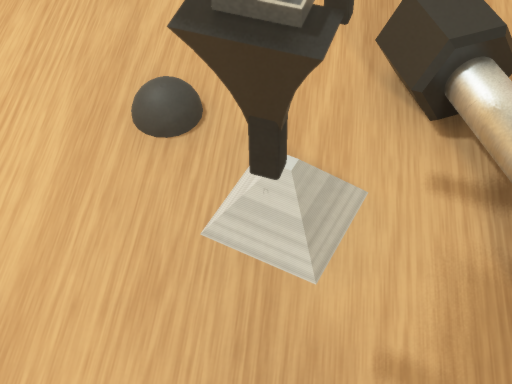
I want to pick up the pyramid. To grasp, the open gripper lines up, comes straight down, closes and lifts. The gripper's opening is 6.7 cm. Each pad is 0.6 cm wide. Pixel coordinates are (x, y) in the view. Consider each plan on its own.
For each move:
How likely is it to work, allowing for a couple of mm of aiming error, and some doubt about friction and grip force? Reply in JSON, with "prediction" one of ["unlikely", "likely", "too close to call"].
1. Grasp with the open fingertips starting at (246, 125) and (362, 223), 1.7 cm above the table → {"prediction": "unlikely"}
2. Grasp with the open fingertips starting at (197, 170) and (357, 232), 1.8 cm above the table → {"prediction": "too close to call"}
